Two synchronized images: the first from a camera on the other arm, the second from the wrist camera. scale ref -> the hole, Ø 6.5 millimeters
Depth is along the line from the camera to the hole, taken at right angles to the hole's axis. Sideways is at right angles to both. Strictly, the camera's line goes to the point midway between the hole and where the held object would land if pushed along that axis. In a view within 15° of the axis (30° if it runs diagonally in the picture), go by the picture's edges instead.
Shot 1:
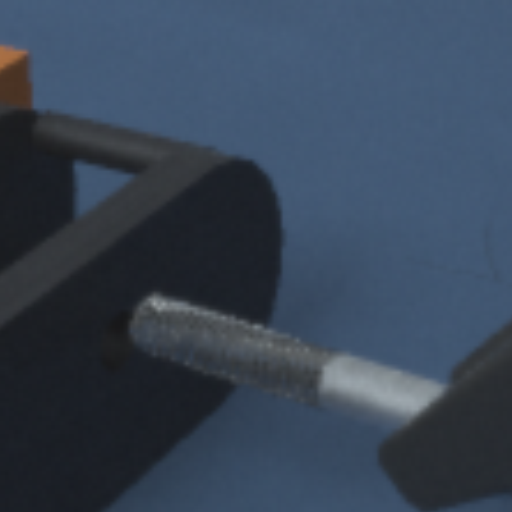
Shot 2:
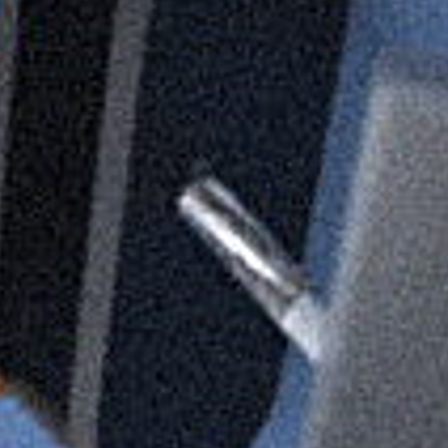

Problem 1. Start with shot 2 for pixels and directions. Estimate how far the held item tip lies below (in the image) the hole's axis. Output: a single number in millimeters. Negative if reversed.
1.7

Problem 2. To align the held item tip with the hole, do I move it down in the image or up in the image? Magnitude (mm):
Up, 1.7 mm

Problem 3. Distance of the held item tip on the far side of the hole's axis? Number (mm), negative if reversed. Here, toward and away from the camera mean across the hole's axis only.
-2.7

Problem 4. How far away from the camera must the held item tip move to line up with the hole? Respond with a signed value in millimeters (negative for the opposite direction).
2.7

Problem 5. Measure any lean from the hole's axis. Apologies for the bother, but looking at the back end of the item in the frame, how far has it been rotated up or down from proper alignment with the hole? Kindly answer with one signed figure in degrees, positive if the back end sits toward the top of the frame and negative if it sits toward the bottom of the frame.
-8°

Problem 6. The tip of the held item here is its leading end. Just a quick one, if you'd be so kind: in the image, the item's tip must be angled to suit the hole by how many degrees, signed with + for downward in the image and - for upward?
+8°
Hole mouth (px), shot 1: (118, 341)
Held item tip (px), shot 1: (149, 322)
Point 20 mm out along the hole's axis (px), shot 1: (291, 388)
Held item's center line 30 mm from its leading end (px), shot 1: (393, 400)
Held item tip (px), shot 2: (200, 198)
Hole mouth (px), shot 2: (204, 183)
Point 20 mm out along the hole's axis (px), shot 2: (304, 255)
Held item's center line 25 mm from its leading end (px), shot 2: (314, 322)
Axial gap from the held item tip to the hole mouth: 3.7 mm
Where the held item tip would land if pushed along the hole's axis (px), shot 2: (183, 185)
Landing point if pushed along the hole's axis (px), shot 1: (117, 314)

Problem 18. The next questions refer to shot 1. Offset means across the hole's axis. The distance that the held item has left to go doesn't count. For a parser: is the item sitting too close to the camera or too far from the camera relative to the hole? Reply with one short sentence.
It is too close to the camera.

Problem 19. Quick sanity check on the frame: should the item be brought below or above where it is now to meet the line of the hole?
Below

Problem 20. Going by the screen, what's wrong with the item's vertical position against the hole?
It's high
